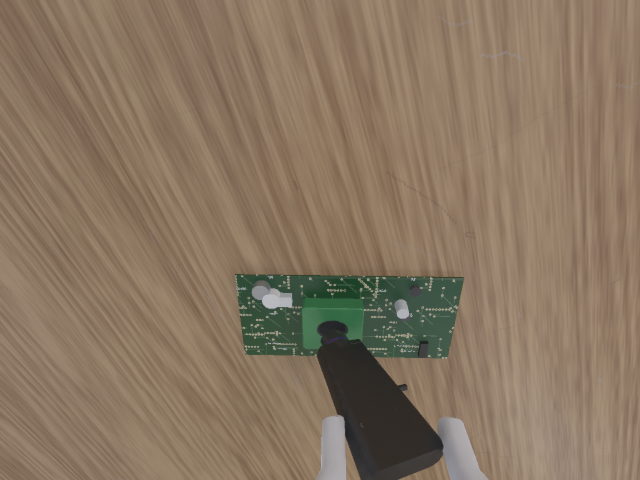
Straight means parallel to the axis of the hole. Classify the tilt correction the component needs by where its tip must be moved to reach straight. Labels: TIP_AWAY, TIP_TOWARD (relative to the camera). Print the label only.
TIP_AWAY

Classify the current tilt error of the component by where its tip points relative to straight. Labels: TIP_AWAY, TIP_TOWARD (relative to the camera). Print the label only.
TIP_TOWARD

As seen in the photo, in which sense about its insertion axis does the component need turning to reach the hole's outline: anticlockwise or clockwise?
anticlockwise

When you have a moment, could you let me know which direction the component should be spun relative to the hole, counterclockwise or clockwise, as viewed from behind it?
Counterclockwise

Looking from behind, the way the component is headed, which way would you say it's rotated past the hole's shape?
Clockwise.

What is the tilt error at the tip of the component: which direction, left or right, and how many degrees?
Left, 25°

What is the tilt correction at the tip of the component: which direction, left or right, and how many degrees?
Right, 25°

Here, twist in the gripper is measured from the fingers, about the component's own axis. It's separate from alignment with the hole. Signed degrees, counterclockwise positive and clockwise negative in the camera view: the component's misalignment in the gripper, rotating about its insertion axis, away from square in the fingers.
-16°
